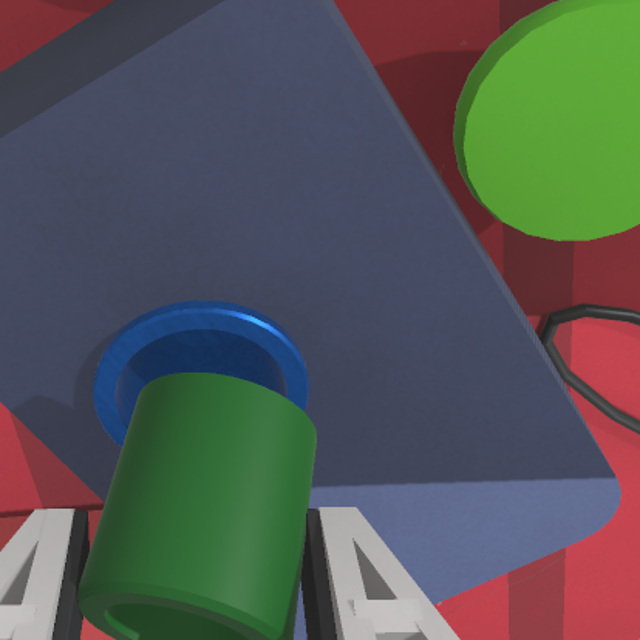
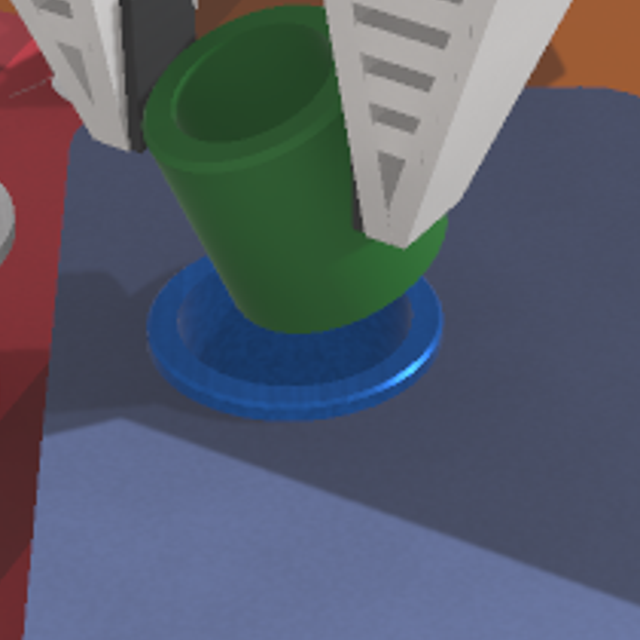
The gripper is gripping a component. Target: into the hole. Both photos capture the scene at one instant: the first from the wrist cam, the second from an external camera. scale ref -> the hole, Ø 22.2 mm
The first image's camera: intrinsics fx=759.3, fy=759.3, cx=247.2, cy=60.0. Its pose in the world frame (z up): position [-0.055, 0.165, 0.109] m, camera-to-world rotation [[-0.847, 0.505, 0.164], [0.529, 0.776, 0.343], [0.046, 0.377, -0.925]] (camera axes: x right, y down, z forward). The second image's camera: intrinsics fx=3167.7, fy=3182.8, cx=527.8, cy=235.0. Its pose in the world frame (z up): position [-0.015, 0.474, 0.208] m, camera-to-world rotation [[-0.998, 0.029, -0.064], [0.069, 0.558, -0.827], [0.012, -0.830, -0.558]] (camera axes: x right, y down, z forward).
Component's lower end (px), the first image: (225, 422)
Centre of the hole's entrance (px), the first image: (201, 397)
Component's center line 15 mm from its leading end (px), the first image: (195, 563)
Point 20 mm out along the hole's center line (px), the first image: (199, 547)
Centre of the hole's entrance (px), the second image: (295, 316)
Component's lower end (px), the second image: (337, 247)
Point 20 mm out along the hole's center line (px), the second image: (288, 136)
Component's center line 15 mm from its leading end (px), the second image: (277, 132)
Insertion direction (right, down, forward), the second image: [-0.01, 0.83, 0.56]
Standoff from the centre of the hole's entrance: 7 mm
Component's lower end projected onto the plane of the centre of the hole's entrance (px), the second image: (339, 308)
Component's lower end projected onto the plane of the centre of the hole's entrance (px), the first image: (224, 378)
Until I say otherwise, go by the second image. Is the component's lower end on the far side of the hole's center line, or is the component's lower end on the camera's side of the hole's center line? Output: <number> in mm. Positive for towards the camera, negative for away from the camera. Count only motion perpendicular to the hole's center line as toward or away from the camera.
-1
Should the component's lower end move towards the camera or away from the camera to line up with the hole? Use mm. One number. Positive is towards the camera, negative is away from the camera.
1
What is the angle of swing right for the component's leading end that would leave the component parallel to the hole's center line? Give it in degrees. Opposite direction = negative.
-20
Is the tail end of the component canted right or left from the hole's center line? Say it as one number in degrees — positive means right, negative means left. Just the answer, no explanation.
-20
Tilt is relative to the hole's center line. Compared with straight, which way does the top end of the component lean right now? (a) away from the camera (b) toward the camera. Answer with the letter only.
b
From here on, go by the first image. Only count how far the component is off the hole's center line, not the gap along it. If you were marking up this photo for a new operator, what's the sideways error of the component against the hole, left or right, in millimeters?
Right, 3 mm
